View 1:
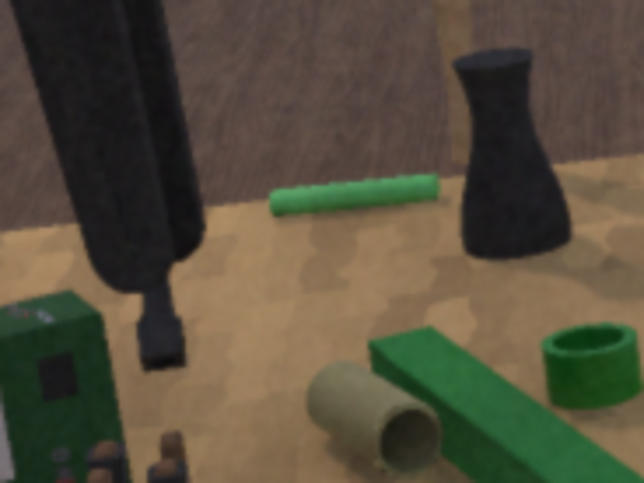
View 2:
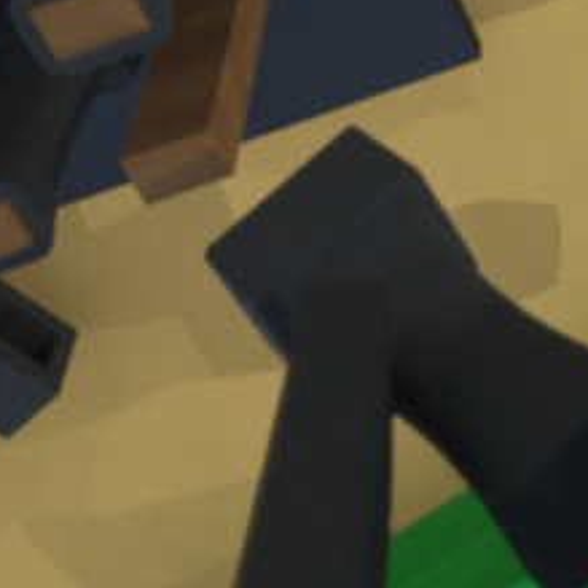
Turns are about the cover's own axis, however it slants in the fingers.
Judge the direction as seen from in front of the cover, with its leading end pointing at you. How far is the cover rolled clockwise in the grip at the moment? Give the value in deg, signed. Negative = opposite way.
30

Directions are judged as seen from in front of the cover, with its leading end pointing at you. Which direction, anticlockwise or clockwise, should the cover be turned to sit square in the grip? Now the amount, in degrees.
anticlockwise, 30°

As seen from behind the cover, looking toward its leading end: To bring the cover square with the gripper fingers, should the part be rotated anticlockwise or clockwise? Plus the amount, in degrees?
clockwise, 30°

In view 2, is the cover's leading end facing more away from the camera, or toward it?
away

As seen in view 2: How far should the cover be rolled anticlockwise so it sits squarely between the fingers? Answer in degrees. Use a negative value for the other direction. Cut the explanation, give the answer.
-30
